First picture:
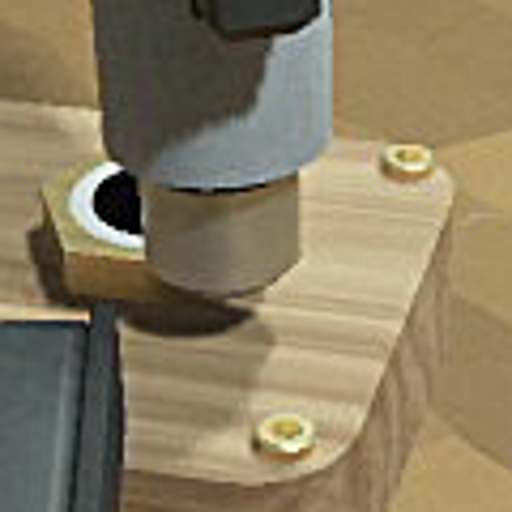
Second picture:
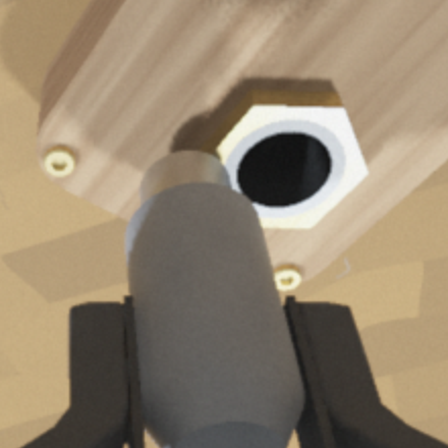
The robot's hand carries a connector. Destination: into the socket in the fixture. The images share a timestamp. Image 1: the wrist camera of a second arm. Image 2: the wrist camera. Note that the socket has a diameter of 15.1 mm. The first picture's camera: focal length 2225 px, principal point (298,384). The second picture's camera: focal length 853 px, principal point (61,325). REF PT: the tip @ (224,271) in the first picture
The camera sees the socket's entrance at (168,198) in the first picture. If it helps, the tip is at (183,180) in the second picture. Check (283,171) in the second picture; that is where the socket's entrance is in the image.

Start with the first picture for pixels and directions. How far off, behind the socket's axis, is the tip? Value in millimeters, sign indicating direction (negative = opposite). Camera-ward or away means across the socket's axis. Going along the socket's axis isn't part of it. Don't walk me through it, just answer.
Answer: -15.1

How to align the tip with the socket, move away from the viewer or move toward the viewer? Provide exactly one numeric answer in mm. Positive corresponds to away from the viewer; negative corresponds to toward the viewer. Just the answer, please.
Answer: 15.1
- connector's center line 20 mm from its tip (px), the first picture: (214,72)
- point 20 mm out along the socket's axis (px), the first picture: (157,10)
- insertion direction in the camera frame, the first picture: [0.02, 0.82, 0.58]
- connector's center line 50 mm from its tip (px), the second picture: (224,433)
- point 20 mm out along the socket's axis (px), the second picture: (303,254)
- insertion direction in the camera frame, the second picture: [0.04, -0.72, 0.69]
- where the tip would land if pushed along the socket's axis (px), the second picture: (183,177)
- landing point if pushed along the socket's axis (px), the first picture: (224,279)
